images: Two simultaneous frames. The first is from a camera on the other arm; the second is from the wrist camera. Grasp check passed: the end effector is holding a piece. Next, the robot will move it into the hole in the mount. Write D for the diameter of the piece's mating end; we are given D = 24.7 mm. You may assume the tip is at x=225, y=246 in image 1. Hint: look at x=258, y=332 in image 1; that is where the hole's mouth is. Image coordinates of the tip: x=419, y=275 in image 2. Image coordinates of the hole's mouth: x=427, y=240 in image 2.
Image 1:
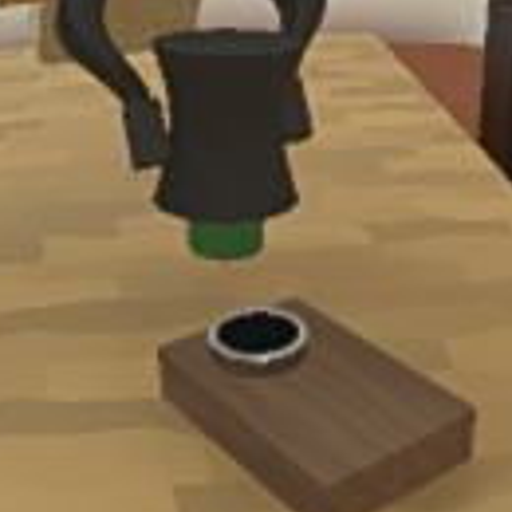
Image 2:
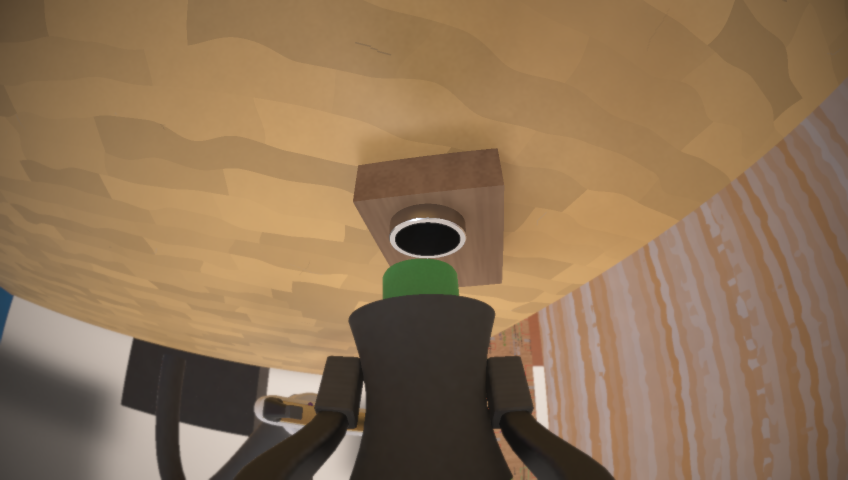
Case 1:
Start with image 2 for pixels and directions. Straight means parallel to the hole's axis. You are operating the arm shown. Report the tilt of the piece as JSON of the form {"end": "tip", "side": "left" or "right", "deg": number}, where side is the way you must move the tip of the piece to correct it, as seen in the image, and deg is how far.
{"end": "tip", "side": "right", "deg": 3}
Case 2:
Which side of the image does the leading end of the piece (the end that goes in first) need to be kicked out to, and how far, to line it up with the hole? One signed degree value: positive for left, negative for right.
-3°
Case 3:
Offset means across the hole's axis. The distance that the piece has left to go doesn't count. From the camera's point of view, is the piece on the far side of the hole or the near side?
The near side
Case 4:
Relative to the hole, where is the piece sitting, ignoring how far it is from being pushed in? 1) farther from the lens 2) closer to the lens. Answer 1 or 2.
2
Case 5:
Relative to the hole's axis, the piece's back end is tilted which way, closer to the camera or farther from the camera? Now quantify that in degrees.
closer, 1°
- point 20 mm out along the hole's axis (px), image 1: x=256, y=275
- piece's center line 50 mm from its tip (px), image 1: x=226, y=91
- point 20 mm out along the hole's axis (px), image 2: x=427, y=285
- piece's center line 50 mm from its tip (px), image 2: x=427, y=430
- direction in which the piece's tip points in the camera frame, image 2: [-0.05, -0.85, 0.53]
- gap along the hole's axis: 23.6 mm
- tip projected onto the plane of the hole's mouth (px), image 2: x=420, y=216
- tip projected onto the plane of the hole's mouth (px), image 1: x=228, y=311
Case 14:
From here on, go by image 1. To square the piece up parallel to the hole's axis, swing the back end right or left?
left
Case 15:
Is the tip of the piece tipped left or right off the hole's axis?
left
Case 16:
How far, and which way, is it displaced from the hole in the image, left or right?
9.2 mm left
